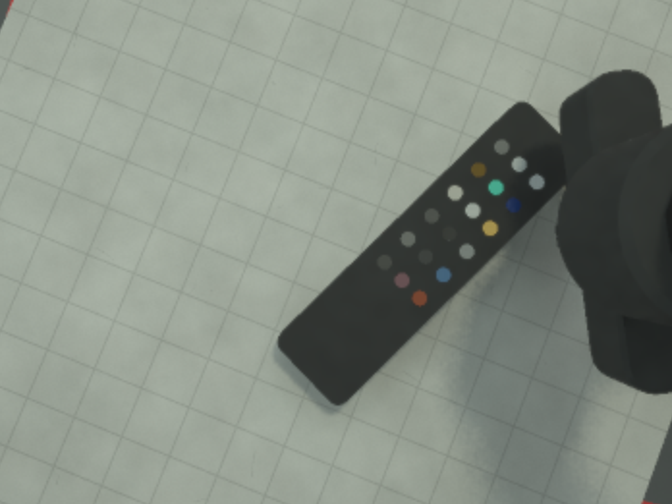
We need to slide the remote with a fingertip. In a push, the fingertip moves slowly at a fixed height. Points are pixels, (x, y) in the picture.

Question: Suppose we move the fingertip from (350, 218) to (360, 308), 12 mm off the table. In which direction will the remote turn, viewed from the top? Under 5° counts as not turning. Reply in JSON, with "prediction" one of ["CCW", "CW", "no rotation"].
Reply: {"prediction": "CCW"}
